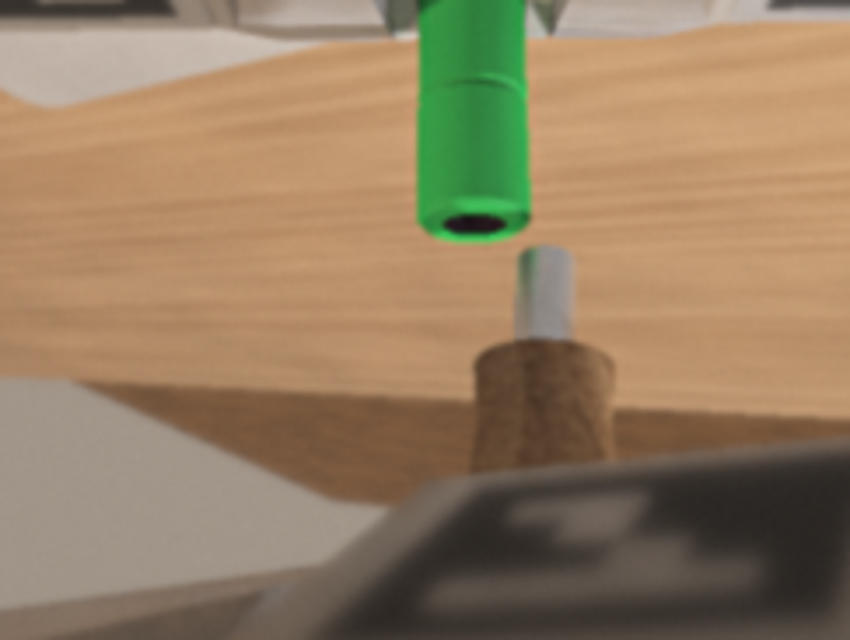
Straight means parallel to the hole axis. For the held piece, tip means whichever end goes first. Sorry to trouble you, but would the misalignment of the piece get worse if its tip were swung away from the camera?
Yes

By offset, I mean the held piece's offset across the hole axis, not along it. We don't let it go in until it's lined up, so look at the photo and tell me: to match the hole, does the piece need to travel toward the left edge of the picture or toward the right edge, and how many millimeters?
Toward the left edge, 4.9 mm

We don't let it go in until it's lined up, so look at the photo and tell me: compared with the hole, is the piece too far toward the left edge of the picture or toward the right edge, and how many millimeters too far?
Toward the right edge, 4.9 mm

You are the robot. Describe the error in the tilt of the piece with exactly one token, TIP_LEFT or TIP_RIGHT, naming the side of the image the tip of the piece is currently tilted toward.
TIP_RIGHT
